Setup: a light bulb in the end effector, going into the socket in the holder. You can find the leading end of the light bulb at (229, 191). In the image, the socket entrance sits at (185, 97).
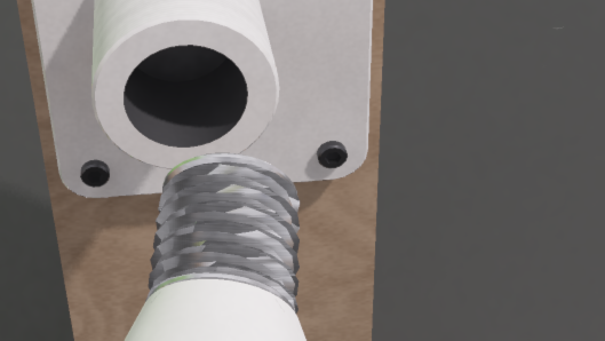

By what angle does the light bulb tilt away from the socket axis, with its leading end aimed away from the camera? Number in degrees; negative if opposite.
-14

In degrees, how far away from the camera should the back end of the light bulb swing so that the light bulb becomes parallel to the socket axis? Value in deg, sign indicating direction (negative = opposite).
-14

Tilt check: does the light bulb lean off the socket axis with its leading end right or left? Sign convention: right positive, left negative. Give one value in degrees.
10

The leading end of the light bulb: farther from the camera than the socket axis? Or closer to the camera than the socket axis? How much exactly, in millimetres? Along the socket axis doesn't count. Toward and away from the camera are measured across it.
closer, 0.5 mm

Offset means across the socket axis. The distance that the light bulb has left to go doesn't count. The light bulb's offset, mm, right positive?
3.4 mm

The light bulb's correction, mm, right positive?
-3.4 mm
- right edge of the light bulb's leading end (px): (297, 193)
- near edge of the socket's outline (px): (178, 45)
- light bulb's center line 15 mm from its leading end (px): (219, 330)
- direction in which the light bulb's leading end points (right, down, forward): [0.14, -0.70, 0.70]
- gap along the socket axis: 17.8 mm
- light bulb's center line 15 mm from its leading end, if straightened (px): (246, 304)
